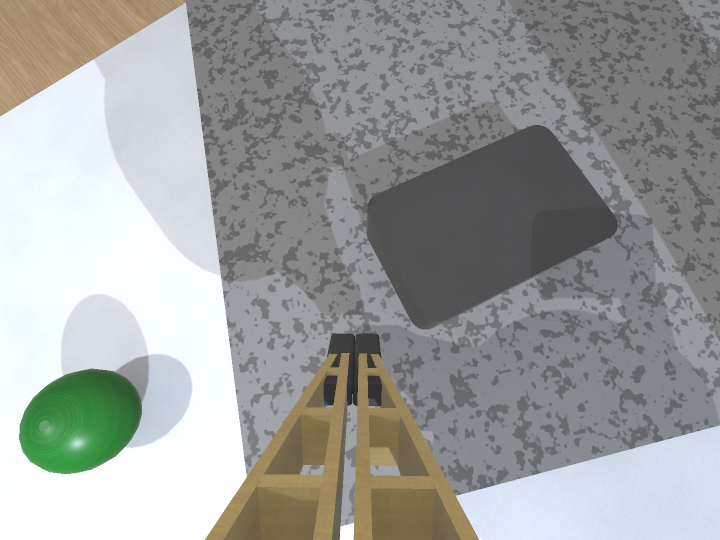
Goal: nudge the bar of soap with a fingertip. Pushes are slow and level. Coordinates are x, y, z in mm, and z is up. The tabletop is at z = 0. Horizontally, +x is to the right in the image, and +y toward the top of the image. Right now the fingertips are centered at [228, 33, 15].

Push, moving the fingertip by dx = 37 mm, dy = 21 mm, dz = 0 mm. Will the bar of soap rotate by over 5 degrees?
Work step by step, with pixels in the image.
The push goes from [355, 342] to [448, 289].
In the image, it goes mostly right.
The center of mass is at [480, 227].
The push's line passes below the center of mass.
Pushing right, below the center of mass, turns it counterclockwise.
Answer: Yes.

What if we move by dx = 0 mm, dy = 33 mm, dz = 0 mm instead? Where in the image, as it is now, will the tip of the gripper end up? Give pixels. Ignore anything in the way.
[355, 259]
